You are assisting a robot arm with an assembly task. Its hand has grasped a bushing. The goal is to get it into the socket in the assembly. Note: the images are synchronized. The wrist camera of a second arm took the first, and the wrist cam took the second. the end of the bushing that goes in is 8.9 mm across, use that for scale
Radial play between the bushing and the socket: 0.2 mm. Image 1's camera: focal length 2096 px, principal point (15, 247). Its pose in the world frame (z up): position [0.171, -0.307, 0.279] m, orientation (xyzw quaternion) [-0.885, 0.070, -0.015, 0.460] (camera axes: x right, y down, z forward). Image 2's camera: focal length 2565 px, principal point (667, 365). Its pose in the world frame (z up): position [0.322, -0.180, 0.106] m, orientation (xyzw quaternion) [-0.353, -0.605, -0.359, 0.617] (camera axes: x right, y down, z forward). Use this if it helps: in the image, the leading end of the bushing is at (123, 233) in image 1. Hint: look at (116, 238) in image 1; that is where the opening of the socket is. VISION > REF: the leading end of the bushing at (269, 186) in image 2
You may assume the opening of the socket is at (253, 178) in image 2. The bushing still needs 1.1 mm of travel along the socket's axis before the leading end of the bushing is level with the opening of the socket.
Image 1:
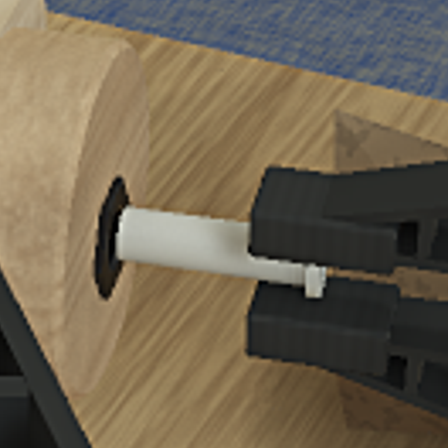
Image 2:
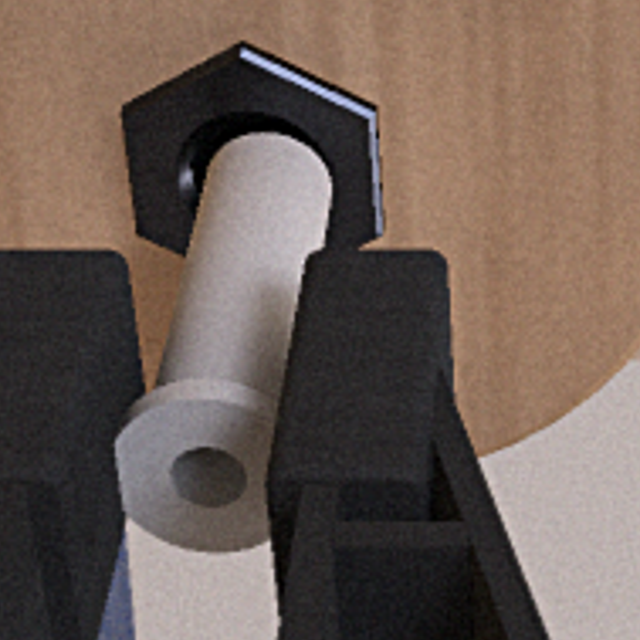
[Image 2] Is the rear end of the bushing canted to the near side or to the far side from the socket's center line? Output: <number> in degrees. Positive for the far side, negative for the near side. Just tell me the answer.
0.0

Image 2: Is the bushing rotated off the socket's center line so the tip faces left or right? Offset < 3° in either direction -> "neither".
neither

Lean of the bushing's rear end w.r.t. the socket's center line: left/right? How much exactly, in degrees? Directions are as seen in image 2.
0.0°

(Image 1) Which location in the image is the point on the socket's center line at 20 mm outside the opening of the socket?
(235, 255)

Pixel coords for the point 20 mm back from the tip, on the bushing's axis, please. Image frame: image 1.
(242, 249)

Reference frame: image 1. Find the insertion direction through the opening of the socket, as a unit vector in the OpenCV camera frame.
[-0.96, -0.14, 0.25]

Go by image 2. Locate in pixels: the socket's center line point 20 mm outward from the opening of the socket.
(217, 339)

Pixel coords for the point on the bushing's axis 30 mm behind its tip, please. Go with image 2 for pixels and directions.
(215, 444)

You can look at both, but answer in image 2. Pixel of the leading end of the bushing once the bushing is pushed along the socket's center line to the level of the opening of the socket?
(270, 178)

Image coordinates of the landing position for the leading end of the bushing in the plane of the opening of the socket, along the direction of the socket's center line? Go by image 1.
(116, 232)

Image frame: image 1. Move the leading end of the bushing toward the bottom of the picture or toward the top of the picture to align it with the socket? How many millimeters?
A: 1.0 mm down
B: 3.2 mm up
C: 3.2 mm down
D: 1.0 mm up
A

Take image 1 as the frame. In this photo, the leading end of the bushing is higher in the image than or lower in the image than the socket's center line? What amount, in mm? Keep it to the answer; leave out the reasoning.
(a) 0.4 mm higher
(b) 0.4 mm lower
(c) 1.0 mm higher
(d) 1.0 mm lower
c
